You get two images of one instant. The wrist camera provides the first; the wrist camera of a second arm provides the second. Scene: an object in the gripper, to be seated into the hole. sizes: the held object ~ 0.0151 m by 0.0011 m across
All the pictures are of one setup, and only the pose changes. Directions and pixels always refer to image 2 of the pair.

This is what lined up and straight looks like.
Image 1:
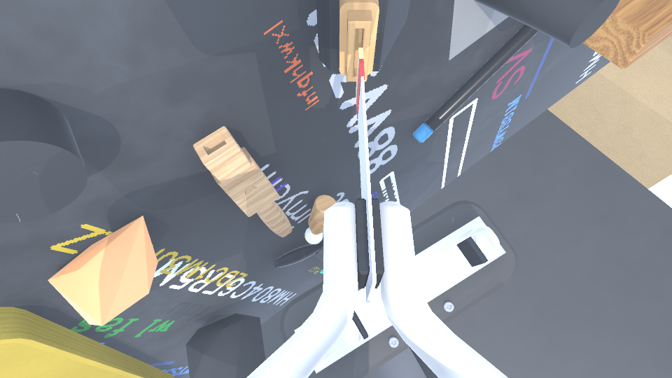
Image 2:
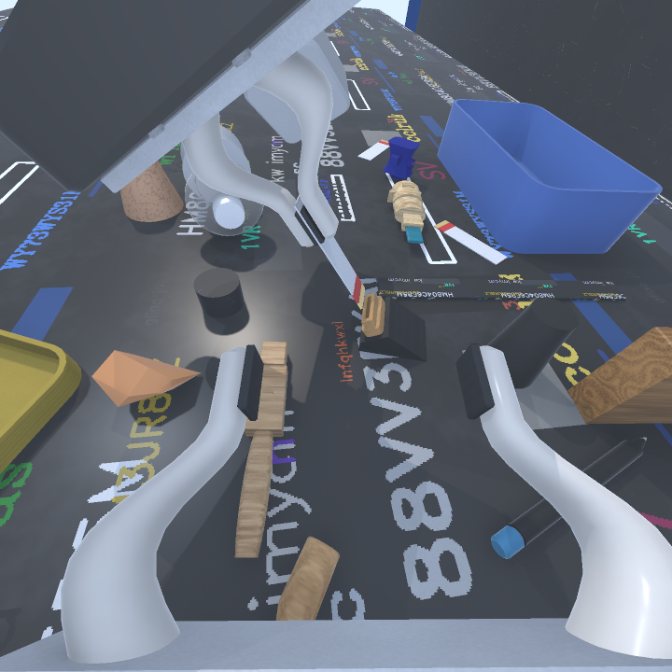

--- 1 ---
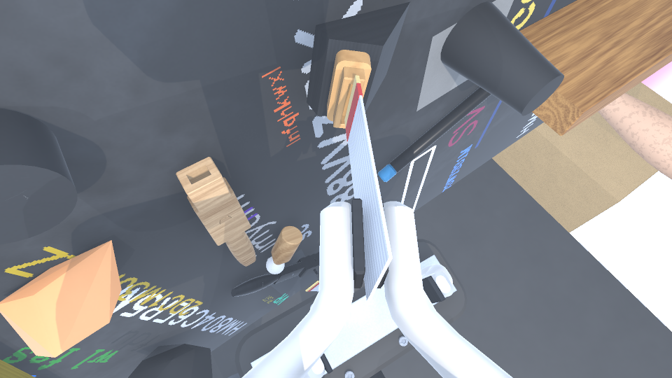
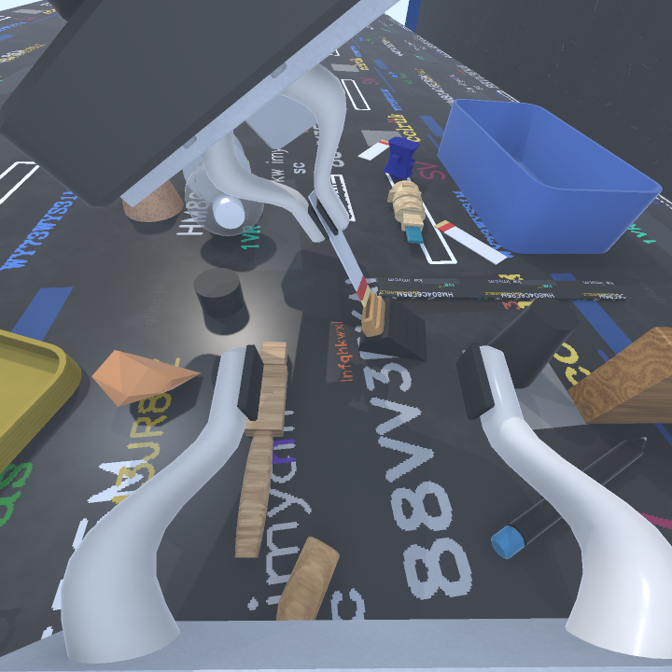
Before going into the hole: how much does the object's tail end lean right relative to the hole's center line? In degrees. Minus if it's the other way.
+5

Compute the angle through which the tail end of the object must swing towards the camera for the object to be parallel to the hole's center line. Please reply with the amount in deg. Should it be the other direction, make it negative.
+9

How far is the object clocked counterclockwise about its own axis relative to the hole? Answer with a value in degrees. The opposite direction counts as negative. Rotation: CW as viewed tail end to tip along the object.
-2
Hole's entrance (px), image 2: (368, 306)
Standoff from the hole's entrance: 2 mm

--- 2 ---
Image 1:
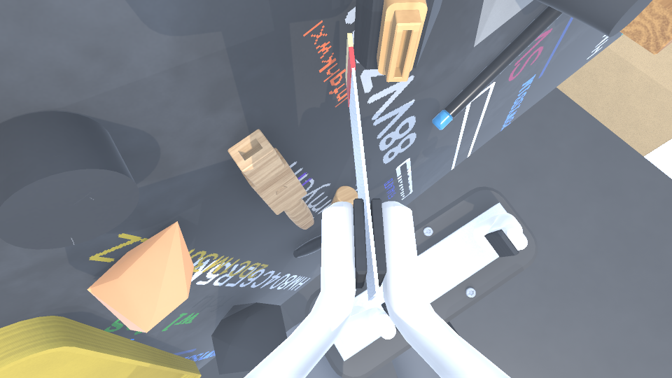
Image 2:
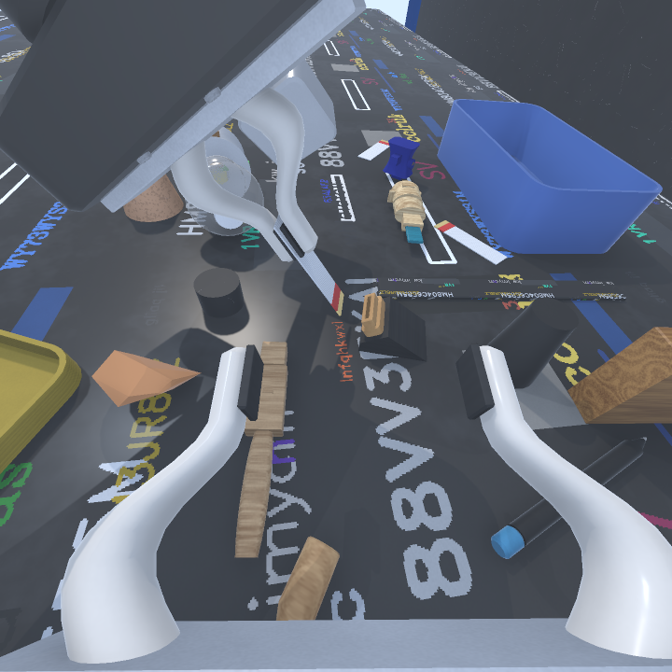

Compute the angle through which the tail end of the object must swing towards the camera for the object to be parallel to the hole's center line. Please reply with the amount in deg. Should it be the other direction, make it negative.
-4

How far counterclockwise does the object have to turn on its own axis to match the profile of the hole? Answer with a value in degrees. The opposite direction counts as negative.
0
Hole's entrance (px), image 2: (368, 306)
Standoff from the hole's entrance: 3 mm

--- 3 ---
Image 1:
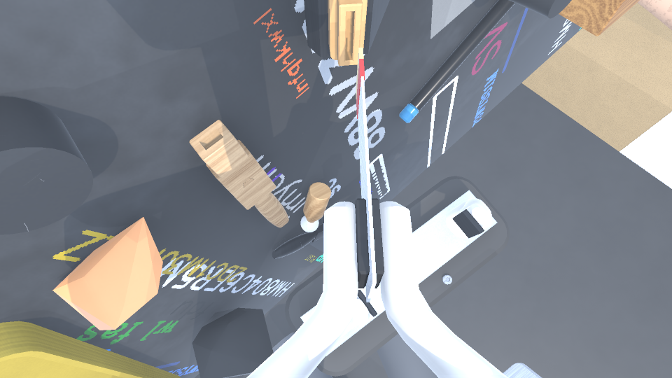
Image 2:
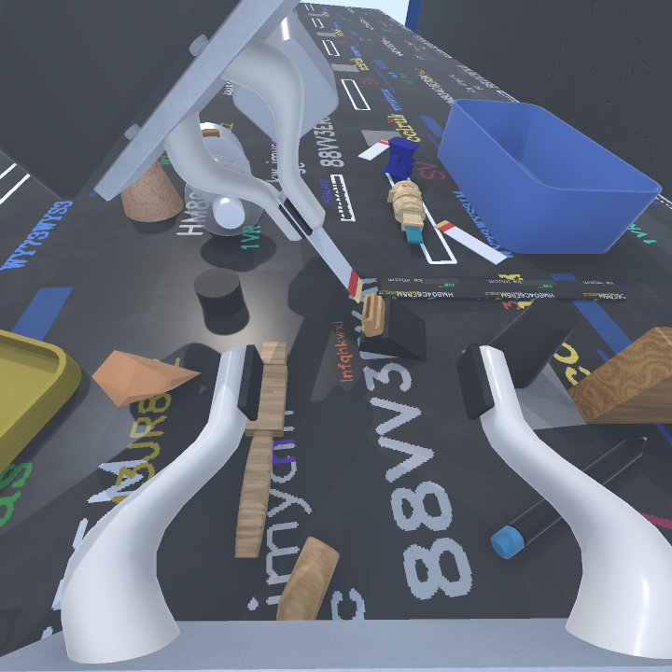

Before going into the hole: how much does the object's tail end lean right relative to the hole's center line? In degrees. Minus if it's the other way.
-4

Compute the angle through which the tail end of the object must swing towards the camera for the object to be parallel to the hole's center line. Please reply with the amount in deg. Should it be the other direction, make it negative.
+4

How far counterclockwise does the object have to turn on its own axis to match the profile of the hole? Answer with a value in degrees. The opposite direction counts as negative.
0
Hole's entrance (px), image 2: (368, 306)
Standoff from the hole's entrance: 11 mm

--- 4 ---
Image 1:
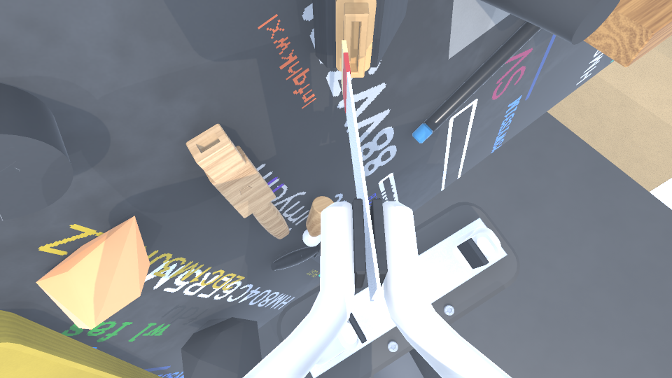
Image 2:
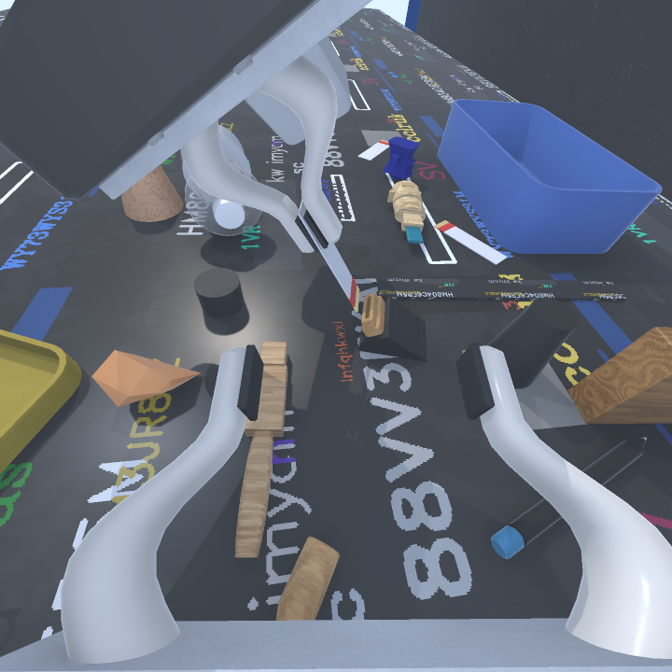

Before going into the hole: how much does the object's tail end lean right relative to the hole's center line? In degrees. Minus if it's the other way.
+2

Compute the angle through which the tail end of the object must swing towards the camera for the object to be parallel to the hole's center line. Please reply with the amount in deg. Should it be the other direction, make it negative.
-7

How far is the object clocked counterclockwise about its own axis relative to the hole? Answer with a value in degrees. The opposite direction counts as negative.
+1
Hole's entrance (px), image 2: (368, 306)
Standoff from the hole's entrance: 6 mm

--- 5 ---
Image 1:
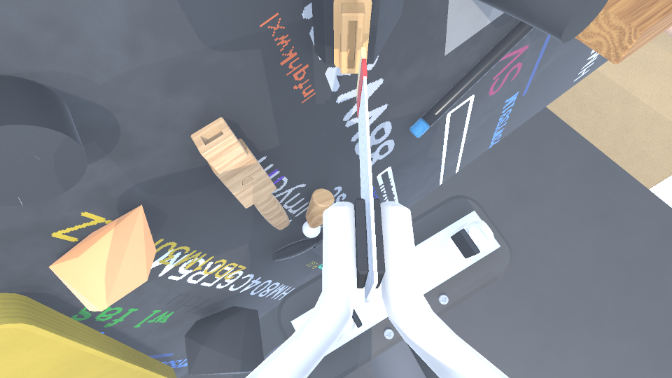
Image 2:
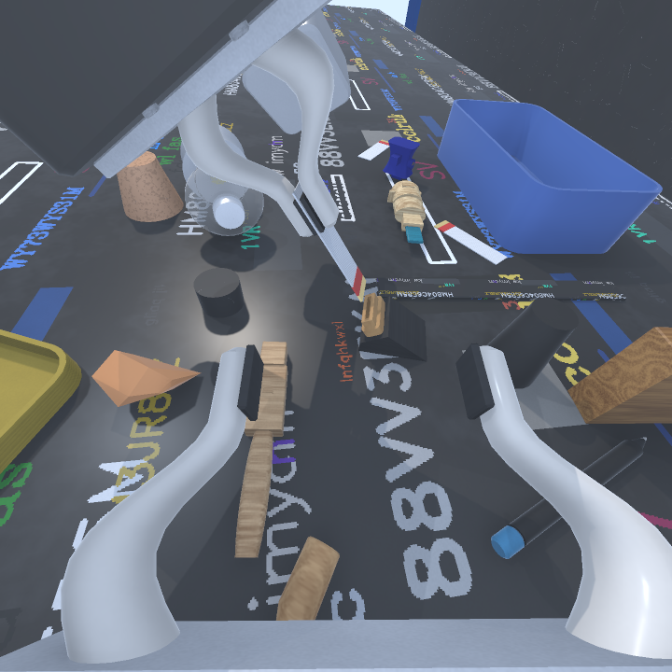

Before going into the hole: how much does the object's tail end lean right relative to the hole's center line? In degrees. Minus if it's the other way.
0

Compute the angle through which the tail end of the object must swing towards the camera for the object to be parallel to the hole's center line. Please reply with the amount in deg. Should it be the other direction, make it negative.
0

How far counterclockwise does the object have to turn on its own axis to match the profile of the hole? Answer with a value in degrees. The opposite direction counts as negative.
+2
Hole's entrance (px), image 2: (368, 306)
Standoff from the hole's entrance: 10 mm
